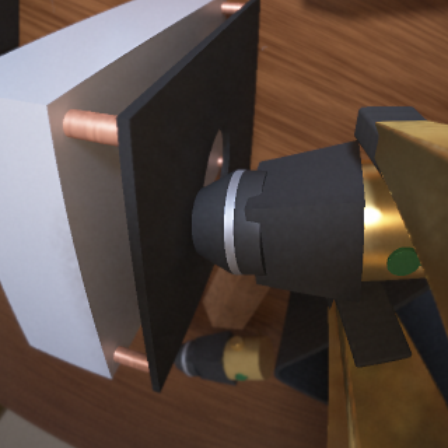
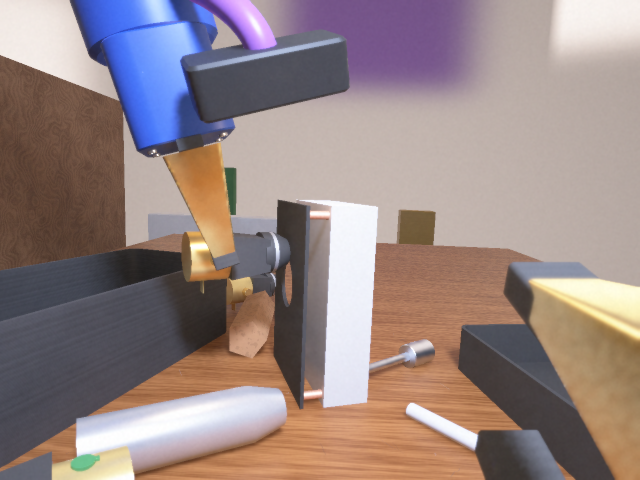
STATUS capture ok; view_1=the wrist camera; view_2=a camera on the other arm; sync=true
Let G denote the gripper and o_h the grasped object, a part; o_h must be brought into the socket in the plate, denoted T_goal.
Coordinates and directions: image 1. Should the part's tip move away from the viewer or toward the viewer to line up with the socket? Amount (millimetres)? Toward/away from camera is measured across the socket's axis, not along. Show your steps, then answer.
Image 1: leading end at [203, 221], socket at [217, 178]
Image 2: leading end at [284, 251], socket at [286, 282]
Let g be the gap along the axis, d the offset away from image 1's camera, and s the offset downward in image 1
s ≈ 12.8 mm
In image 1 it looks -1.5 mm out along the axis: 0.98 g + 0.2 d - 0.01 s = -1.5
In image 2 it looks -20.3 mm across the axis (down is positive): 0.63 d - 0.78 s = -20.3
Solving: g = 1.9 mm, d = -16.4 mm
Answer: 16.4 mm away
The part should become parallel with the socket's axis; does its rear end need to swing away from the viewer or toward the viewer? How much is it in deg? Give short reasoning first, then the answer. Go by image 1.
If it were straight, the part would be seen about 78° from end-on
It's seen about 71° from end-on
Its rear end leans 78 - 71 = 7° toward the viewer, so its leading end points away from the viewer
Answer: 7 degrees away
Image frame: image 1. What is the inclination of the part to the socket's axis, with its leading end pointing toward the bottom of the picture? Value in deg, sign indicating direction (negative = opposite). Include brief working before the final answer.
Leading end at [203, 221]
30 mm back along its center line: [320, 222]
If it were straight, that would be at [318, 241]
The difference has a component of 19.7 px toward the top of the picture
At about 4.0 px/mm, that's 19.7 / 4.0 = 4.9 mm
Its rear end leans asin(4.9 / 30) = 9° that way, so its leading end points toward the bottom of the picture
Answer: 9
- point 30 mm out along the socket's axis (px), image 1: [315, 193]
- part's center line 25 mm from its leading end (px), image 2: [248, 253]
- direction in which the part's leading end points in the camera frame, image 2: [0.87, -0.04, 0.49]
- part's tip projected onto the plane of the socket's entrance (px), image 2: [287, 251]
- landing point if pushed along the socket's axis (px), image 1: [196, 220]
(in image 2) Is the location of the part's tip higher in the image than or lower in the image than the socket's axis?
higher
